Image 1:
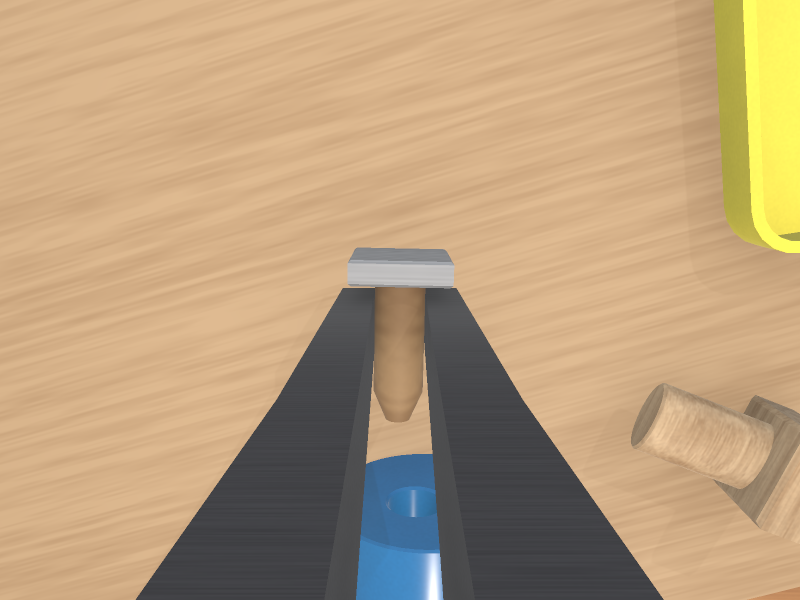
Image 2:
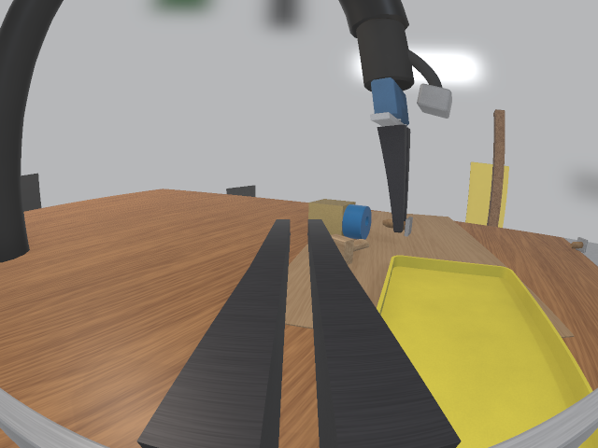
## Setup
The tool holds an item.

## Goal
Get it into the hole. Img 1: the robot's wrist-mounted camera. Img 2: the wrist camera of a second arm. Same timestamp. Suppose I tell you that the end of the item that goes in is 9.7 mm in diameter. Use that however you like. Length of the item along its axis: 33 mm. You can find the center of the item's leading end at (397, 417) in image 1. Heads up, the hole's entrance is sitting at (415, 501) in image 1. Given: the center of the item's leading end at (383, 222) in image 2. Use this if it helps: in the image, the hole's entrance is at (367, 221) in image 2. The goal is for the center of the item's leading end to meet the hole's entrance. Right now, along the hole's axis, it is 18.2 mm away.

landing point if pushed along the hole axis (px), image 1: (397, 501)
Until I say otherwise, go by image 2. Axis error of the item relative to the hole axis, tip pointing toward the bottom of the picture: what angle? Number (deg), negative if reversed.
-1
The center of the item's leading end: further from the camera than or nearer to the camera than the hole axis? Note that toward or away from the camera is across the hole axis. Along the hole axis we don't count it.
further
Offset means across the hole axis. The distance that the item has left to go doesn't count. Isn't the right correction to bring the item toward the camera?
Yes
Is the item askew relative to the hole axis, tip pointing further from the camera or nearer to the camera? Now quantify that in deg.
further, 1°
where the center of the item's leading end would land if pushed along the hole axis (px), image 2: (368, 220)
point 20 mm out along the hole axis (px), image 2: (383, 223)
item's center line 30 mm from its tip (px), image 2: (408, 226)
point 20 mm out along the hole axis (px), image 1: (416, 409)
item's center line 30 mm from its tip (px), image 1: (400, 268)
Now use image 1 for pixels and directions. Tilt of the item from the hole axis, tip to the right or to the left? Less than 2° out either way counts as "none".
none
